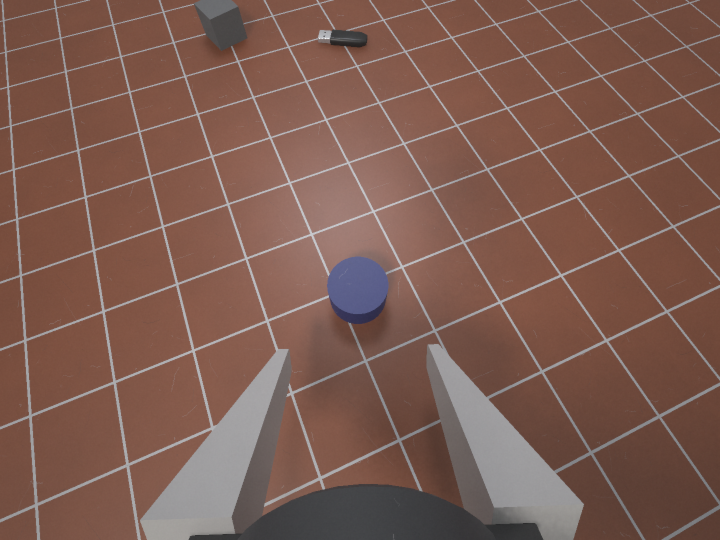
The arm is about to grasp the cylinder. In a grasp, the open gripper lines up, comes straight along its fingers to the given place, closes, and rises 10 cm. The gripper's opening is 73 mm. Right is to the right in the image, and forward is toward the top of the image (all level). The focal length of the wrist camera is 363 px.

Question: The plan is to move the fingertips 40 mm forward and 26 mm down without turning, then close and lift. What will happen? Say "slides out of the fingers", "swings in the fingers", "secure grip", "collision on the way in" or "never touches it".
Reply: secure grip

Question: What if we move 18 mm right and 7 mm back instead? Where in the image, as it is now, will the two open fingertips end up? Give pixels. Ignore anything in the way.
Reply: (324, 371) and (462, 367)

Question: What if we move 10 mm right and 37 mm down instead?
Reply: (316, 368) and (432, 364)

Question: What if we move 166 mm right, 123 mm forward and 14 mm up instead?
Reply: (564, 156) and (679, 153)

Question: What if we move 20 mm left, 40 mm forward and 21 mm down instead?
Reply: (269, 299) and (384, 295)
